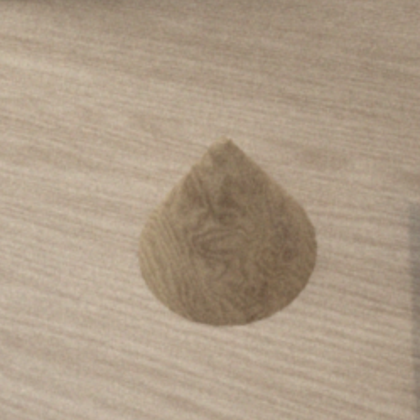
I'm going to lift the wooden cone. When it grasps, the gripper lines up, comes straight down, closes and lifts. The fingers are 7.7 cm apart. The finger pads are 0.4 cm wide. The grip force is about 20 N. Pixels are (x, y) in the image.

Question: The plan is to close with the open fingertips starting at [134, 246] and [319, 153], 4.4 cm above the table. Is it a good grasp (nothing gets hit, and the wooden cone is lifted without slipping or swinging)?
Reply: No.
